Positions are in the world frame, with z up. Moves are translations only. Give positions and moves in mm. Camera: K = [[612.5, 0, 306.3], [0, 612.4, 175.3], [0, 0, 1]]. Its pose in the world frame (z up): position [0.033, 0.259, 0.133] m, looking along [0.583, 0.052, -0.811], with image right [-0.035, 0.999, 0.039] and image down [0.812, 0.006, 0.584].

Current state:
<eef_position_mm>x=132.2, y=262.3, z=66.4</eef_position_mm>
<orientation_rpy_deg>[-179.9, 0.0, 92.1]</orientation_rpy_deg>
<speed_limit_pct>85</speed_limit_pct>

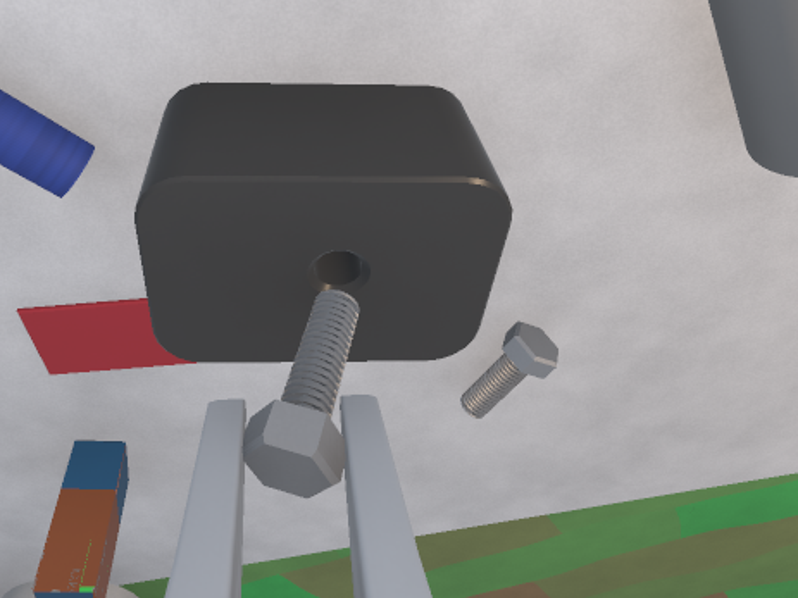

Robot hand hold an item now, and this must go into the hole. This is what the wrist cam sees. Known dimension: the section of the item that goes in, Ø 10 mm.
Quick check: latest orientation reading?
[-179.9, 0.0, 92.1]
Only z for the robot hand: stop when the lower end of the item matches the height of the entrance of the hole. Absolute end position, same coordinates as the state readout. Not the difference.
x=132.2, y=262.3, z=62.2
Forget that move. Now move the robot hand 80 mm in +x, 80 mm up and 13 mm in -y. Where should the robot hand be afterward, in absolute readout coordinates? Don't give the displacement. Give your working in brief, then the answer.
Now at x=132.2, y=262.3, z=66.4
Move by x=80.0, y=-13.0, z=80.0
x: 132.2 + 80.0 = 212.2
y: 262.3 - 13.0 = 249.3
z: 66.4 + 80.0 = 146.4
Answer: x=212.2, y=249.3, z=146.4
